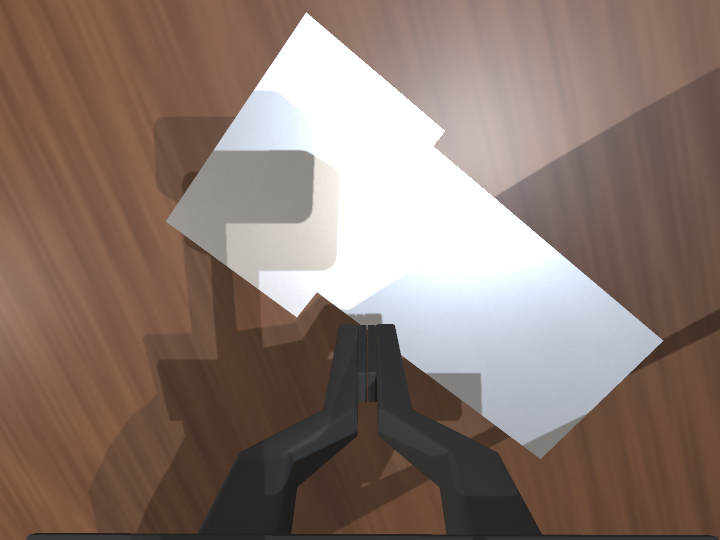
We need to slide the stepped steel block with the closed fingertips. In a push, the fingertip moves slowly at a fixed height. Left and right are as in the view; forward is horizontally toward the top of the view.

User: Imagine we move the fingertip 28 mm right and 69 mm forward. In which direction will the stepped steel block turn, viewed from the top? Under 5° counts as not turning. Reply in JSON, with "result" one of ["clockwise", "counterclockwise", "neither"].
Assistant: {"result": "neither"}
